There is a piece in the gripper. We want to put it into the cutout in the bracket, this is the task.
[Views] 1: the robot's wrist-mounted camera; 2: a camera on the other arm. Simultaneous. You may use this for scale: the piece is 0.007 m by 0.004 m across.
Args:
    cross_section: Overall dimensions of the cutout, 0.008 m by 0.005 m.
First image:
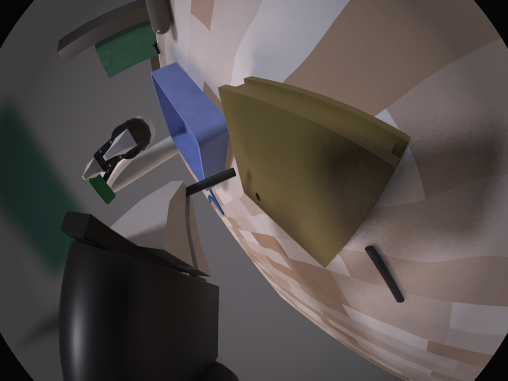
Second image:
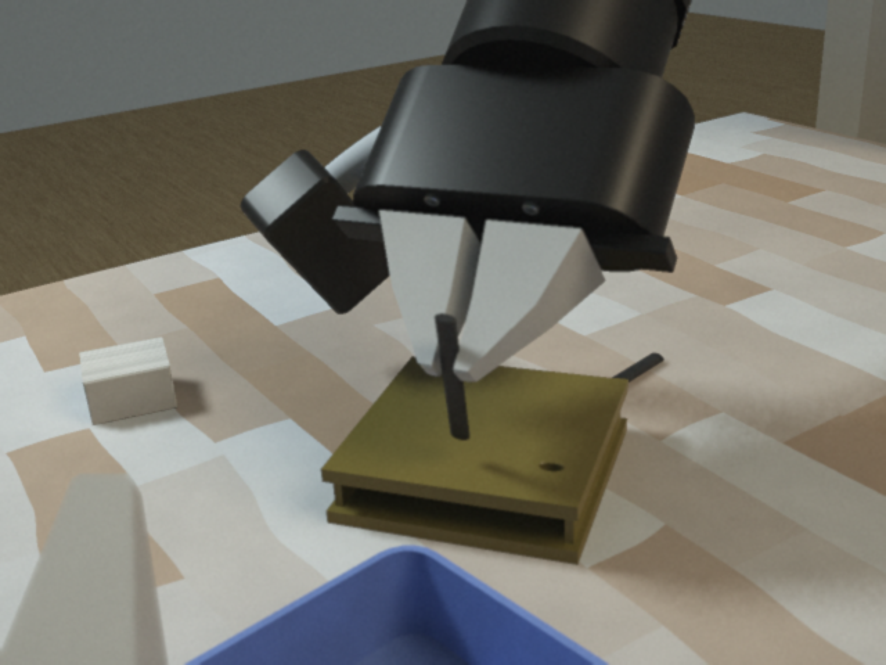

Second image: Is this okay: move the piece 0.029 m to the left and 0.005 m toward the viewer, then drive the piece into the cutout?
No. That move goes the wrong way. Tilt the piece's tail end 18° away from the viewer, pivoting on its tip. Twist it 9° anticlockwise, as seen from its tail end. Move the piece 0.029 m to the right and 0.005 m toward the viewer. Then push it straight in.

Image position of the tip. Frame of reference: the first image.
(235, 171)

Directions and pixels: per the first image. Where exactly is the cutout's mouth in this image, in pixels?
(257, 197)

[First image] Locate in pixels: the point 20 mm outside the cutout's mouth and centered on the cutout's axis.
(234, 213)

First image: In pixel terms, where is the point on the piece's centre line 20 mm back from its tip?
(203, 184)

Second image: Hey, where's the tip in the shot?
(460, 436)

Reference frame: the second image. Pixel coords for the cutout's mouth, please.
(551, 466)

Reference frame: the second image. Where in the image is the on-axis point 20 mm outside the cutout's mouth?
(550, 413)

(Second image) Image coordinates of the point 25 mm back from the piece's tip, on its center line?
(453, 383)

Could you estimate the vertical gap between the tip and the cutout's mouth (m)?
0.010

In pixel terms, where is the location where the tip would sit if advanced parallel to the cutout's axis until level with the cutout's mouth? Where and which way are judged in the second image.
(461, 461)

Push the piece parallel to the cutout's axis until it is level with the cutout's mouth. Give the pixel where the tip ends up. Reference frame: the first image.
(248, 163)

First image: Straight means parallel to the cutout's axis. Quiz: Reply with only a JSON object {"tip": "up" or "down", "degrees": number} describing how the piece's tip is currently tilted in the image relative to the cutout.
{"tip": "down", "degrees": 12}

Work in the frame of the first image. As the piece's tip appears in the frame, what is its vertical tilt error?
Tip tilted down
